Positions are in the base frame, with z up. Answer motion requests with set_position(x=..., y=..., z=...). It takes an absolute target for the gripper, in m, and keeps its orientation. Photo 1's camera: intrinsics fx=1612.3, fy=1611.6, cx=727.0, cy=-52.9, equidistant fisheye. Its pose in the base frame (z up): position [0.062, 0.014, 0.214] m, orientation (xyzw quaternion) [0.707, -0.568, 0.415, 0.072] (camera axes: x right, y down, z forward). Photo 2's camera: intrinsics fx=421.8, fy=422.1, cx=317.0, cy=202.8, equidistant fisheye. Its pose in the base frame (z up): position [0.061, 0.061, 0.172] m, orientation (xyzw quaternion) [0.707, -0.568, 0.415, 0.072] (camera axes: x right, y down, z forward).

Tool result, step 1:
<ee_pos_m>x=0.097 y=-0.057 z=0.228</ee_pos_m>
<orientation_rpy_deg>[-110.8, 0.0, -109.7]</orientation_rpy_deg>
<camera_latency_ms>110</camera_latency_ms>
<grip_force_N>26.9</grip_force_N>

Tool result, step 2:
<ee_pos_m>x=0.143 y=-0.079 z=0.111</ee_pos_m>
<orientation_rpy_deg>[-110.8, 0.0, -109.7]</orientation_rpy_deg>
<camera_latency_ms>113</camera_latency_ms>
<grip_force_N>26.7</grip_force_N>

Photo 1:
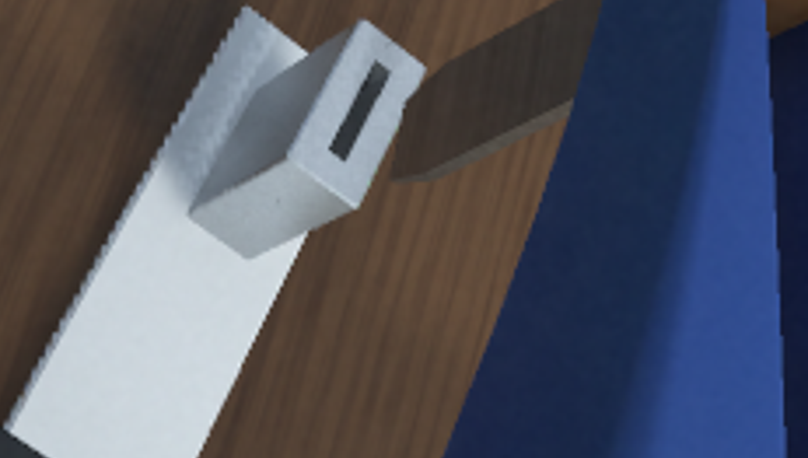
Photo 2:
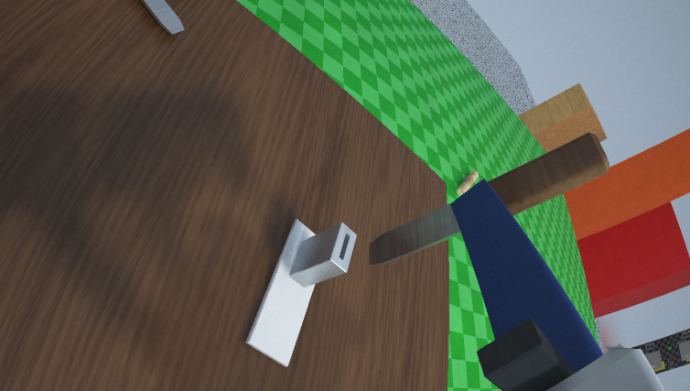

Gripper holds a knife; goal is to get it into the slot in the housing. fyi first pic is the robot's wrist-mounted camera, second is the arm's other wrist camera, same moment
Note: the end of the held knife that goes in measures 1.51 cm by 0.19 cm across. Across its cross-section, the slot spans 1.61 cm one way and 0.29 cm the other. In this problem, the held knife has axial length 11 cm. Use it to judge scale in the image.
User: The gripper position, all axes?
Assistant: x=0.143 y=-0.079 z=0.111

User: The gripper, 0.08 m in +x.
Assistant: set_position(x=0.223, y=-0.079, z=0.111)

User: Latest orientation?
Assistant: [-110.8, 0.0, -109.7]

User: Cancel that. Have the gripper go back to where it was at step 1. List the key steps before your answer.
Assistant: Now at x=0.143 y=-0.079 z=0.111
Move by x=-0.046 y=0.022 z=0.117
x: 0.143 - 0.046 = 0.097
y: -0.079 + 0.022 = -0.057
z: 0.111 + 0.117 = 0.228
Answer: set_position(x=0.097, y=-0.057, z=0.228)
